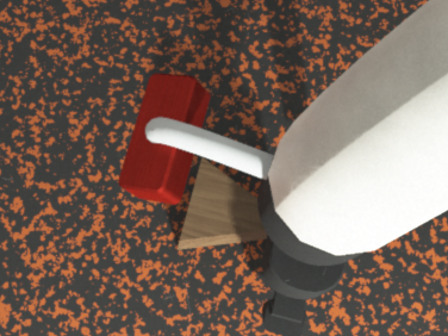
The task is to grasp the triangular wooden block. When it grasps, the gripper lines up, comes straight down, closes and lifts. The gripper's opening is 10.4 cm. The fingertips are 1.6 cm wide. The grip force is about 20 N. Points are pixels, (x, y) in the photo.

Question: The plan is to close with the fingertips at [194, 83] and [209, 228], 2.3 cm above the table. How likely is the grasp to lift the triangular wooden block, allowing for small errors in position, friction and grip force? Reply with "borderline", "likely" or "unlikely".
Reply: unlikely
